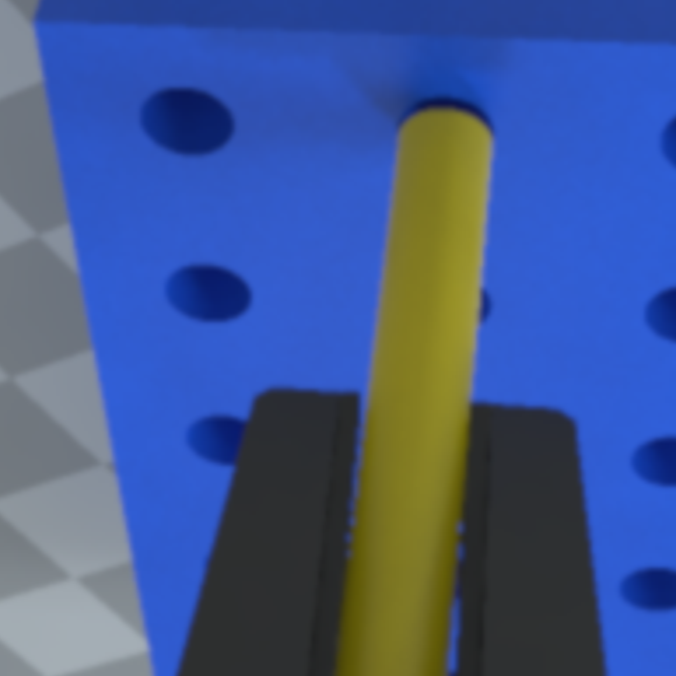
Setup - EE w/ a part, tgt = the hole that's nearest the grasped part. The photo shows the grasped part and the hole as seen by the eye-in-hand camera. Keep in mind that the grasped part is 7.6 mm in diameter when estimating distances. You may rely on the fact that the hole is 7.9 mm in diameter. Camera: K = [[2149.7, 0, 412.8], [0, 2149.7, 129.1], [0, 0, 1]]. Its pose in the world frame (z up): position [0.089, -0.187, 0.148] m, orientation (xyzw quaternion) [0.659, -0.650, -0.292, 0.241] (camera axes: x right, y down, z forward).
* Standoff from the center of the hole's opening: 2.3 mm

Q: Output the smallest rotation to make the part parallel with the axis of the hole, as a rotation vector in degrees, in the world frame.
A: [1, 4, 0]
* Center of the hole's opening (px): (445, 131)

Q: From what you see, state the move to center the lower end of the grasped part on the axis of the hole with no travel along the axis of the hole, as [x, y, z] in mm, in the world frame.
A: [-1.2, 0.1, 0.0]

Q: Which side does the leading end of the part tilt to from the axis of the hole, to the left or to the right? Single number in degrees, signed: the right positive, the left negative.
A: 1
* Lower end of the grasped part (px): (445, 141)
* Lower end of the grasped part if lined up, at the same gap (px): (444, 151)
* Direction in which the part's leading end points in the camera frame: [0.09, -0.74, 0.66]
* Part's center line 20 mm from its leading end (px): (424, 342)
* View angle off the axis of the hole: 44 deg

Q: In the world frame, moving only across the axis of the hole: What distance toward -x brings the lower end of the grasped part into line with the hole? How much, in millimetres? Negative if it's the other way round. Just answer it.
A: 1.2

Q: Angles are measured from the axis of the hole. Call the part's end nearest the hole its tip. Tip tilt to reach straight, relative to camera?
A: 4° away from the camera.
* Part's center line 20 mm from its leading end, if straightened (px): (428, 331)

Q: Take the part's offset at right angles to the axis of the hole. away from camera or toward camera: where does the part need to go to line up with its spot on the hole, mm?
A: away from camera, 1.2 mm
